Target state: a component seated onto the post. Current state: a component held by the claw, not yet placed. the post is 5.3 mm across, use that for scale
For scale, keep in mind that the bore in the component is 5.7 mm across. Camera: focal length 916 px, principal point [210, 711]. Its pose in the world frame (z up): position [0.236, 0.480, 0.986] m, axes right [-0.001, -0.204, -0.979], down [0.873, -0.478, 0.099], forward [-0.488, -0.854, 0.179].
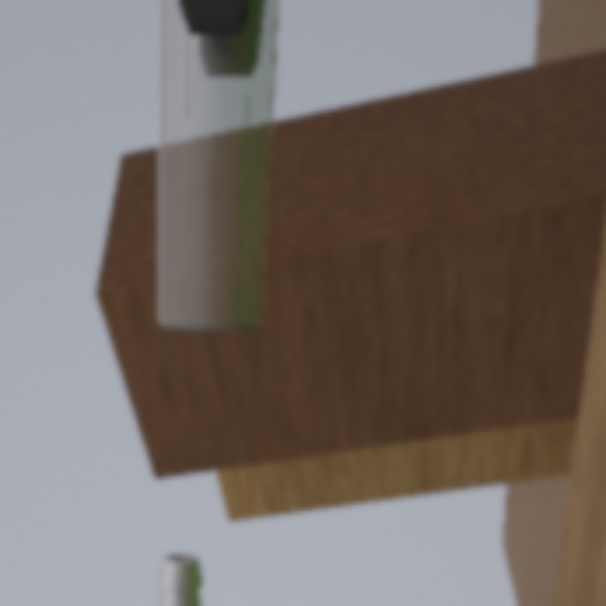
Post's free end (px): [180, 558]
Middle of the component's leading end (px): [211, 326]
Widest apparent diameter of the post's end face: 37 px
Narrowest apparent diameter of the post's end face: 9 px
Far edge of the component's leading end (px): [210, 322]
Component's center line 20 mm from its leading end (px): [217, 100]
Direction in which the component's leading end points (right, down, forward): [-0.03, 0.89, 0.46]
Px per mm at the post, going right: 9.0
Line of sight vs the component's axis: 85°
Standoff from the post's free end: 23.7 mm
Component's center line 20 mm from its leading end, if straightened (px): [217, 102]
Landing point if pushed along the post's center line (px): [204, 548]
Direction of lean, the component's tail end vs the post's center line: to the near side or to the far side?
Near side
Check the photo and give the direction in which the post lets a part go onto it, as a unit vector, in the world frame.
[0.61, -0.77, 0.19]
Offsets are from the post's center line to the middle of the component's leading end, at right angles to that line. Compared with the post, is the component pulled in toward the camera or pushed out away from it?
Pushed out
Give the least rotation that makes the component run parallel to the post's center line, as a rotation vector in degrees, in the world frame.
[0, 1, 4]
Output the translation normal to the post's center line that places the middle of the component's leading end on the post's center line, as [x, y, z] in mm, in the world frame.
[3.9, 3.5, 1.9]
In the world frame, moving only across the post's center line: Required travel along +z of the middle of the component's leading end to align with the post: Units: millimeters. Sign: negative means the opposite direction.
1.9
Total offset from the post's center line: 5.6 mm
